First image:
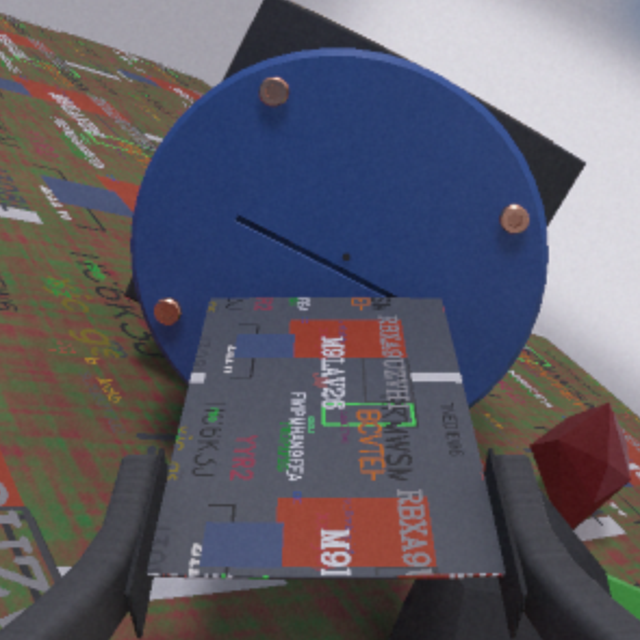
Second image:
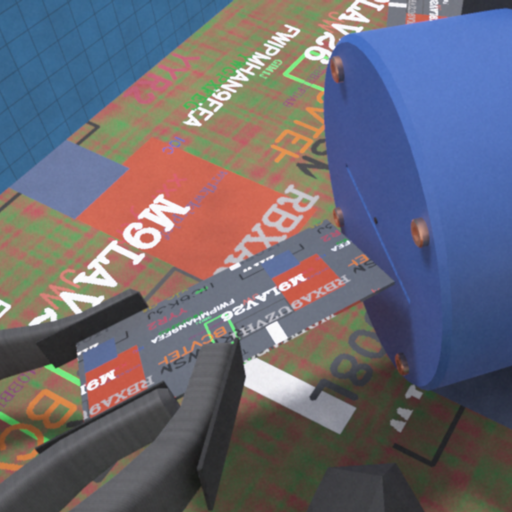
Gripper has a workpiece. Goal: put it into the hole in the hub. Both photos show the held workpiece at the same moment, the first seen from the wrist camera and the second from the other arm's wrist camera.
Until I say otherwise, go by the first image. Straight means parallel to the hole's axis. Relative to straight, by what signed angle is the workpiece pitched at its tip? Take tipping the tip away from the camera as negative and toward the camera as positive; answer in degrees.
+11°
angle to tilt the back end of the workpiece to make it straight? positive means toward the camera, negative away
+11°
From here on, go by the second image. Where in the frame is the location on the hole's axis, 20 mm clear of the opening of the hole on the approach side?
(309, 245)
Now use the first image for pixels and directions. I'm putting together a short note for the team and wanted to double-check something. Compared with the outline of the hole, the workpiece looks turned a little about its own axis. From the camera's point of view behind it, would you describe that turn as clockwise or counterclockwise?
Counterclockwise
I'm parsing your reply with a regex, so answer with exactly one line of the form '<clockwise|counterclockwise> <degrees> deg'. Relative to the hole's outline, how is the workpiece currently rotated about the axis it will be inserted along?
counterclockwise 27 deg
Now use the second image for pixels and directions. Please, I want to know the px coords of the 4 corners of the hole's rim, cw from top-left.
(347, 165), (408, 297), (408, 301), (347, 169)
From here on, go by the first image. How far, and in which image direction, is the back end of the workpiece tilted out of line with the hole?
7° to the right
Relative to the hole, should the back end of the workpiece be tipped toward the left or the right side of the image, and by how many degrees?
Toward the left side, 7 degrees
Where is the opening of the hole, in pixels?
(339, 270)
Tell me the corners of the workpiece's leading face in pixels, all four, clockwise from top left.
(216, 297), (435, 297), (435, 301), (216, 301)
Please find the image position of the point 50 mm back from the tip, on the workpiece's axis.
(326, 430)
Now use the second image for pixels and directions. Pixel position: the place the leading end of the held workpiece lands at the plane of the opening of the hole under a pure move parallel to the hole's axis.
(375, 243)
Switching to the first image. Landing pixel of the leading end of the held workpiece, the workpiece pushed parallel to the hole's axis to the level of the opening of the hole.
(327, 292)
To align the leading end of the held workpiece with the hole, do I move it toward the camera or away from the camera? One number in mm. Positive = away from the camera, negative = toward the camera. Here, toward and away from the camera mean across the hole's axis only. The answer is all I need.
-6
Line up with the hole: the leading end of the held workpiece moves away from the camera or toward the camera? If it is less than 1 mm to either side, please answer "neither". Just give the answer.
toward
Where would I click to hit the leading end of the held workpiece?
(326, 298)
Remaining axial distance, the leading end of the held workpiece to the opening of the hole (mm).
5 mm
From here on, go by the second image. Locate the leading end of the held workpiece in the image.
(357, 247)
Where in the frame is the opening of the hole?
(375, 229)
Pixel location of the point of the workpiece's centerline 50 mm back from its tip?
(202, 327)
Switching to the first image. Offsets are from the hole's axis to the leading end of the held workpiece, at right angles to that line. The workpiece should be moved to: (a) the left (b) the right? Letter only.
b
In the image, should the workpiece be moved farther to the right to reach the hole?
Yes
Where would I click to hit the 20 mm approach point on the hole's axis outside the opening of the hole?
(333, 292)
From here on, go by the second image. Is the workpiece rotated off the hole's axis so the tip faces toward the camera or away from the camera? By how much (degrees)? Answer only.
toward, 1 degree
